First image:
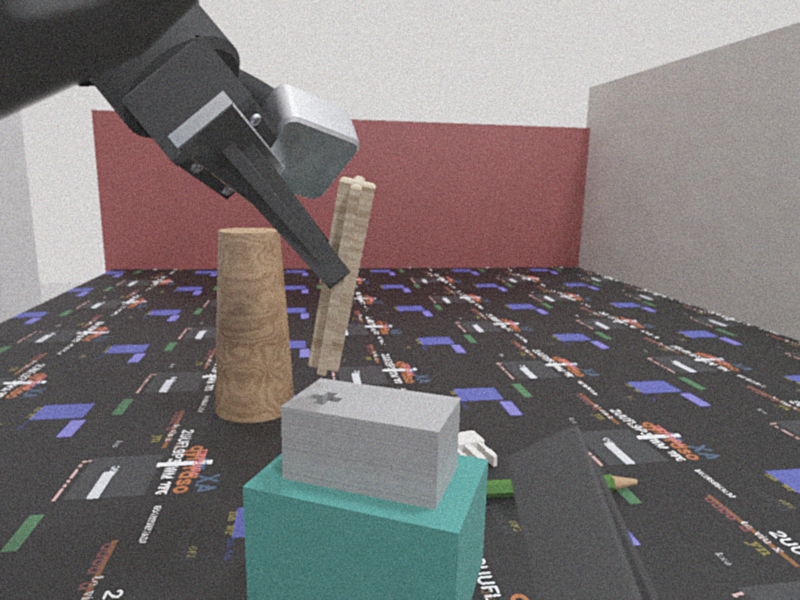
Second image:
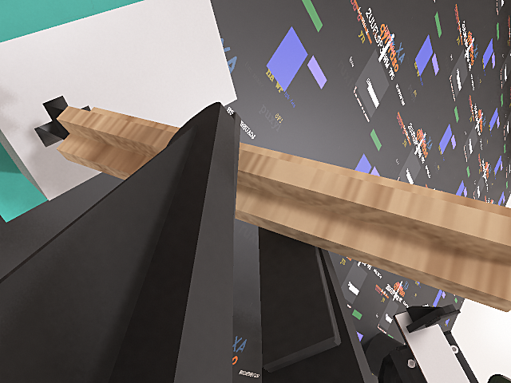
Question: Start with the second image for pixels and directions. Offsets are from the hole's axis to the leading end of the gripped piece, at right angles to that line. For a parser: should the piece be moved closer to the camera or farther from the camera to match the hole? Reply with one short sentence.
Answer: It should be moved farther from the camera.
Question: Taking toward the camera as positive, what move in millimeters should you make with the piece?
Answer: -1.5 mm
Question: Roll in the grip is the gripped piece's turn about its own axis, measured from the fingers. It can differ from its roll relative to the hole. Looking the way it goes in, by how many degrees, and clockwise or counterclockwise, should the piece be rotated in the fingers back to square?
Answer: It should be rotated 7.1° clockwise back to square.
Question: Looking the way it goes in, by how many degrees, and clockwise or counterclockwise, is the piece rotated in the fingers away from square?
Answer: It's rotated 7.1° counterclockwise away from square.
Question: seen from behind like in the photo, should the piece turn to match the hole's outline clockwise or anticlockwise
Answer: clockwise
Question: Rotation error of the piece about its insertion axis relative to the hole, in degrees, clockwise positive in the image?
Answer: -17.8
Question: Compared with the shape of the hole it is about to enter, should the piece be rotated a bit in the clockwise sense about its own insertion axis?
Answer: Yes
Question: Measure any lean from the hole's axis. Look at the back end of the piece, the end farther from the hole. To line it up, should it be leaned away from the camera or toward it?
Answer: Toward it
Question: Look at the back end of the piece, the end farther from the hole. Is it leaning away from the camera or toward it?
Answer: Away
